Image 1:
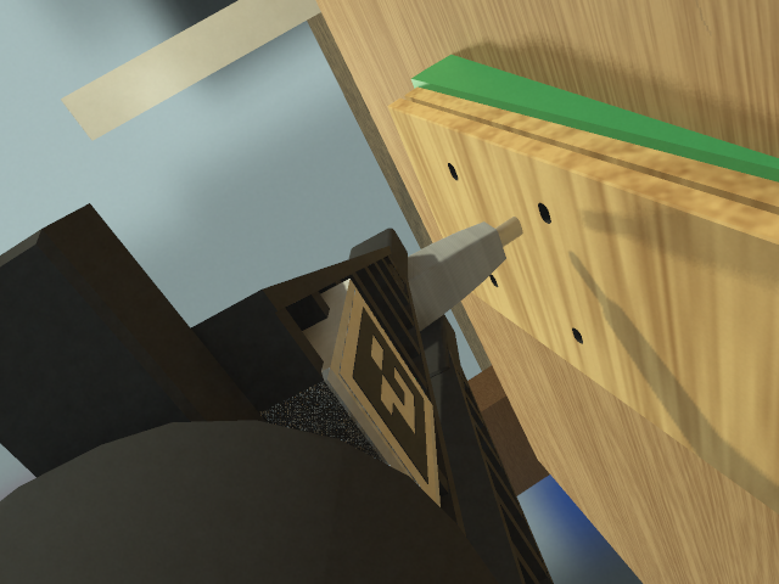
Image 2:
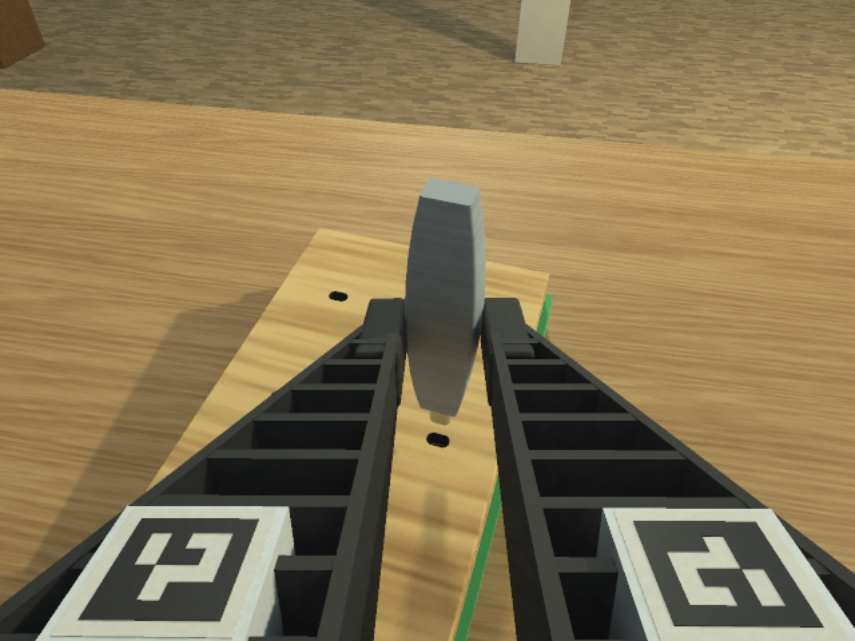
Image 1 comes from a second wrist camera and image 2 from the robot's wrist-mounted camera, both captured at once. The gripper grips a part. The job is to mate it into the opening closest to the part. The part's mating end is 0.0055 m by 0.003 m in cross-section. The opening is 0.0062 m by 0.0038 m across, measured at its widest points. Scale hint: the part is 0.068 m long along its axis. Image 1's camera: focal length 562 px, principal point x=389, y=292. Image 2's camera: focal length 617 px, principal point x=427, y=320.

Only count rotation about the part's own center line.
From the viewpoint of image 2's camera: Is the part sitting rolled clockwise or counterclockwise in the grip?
Clockwise
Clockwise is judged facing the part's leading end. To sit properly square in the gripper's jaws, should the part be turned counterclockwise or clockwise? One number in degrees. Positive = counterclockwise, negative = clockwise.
-17
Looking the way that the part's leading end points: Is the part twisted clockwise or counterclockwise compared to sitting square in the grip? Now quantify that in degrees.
Clockwise, 17°
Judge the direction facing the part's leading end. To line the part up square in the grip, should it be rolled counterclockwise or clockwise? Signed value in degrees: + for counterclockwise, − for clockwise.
-17
